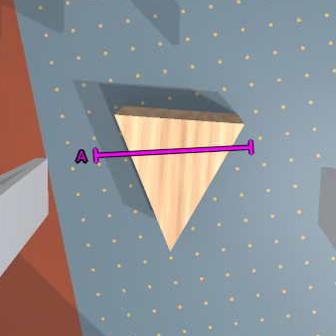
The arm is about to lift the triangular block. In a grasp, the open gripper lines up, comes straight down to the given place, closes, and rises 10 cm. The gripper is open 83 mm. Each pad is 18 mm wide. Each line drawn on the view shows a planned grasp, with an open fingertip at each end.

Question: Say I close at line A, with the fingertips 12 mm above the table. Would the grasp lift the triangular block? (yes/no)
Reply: yes
